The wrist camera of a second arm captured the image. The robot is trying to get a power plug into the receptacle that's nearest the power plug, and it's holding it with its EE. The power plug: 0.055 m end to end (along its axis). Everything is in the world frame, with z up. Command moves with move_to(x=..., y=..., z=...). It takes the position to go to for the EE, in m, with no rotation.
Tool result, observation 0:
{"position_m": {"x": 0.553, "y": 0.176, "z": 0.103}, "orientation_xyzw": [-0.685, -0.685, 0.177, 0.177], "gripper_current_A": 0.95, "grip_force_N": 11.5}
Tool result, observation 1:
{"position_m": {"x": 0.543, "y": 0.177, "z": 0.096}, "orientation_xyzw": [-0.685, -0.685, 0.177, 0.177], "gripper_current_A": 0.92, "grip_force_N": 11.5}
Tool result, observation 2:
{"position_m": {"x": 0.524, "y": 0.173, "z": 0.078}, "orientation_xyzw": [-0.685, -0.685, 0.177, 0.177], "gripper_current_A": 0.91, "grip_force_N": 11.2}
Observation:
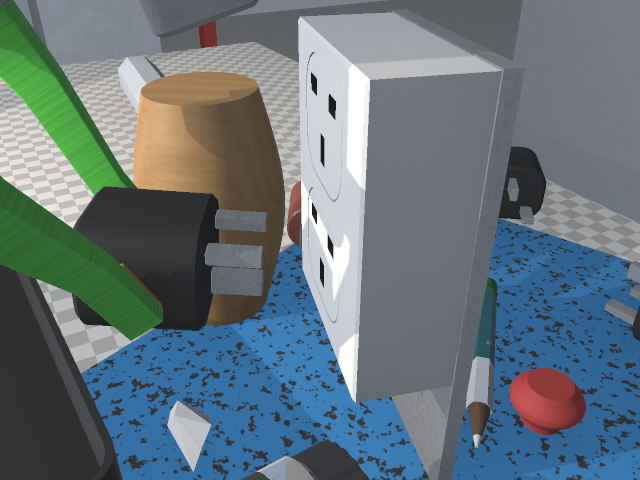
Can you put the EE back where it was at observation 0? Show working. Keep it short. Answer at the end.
Now at {"x": 0.524, "y": 0.173, "z": 0.078}
Move by {"x": 0.029, "y": 0.003, "z": 0.025}
x: 0.524 + 0.029 = 0.553
y: 0.173 + 0.003 = 0.176
z: 0.078 + 0.025 = 0.103
Answer: move_to(x=0.553, y=0.176, z=0.103)

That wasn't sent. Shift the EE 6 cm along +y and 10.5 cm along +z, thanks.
move_to(x=0.524, y=0.233, z=0.183)
